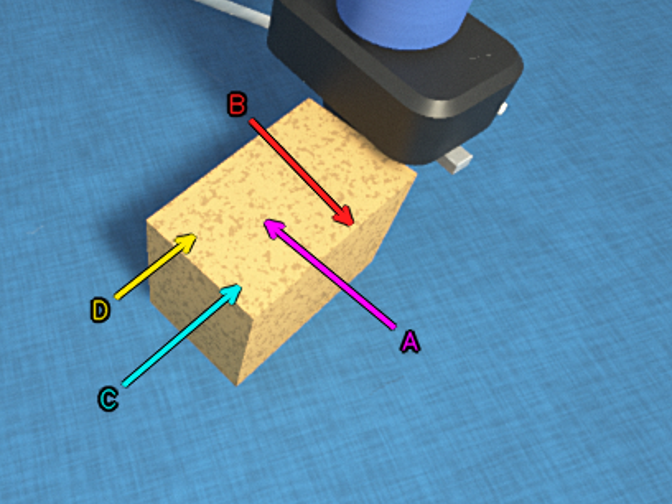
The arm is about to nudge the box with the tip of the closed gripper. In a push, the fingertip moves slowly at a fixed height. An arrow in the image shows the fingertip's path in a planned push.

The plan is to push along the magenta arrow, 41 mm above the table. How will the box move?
It slides along with almost no turn.
